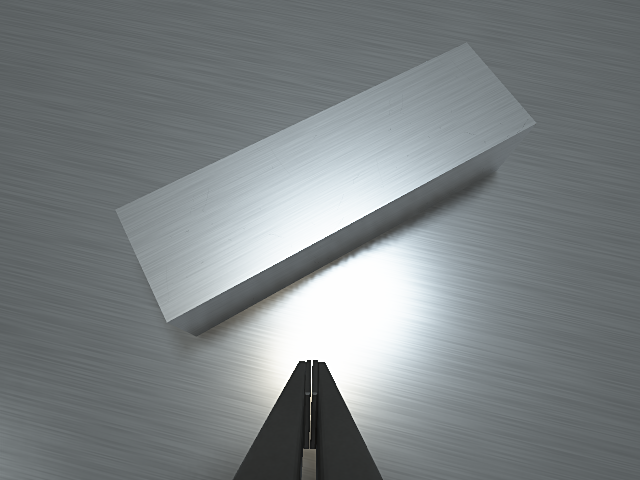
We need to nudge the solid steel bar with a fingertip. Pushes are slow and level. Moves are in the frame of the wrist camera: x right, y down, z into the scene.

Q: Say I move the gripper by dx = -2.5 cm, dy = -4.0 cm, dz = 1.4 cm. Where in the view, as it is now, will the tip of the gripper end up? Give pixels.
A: (239, 253)

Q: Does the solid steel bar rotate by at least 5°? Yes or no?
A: Yes

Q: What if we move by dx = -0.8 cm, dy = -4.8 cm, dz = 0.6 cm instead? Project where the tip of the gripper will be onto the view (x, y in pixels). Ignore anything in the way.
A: (288, 229)

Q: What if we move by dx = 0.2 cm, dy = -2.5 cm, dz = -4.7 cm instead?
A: (315, 337)
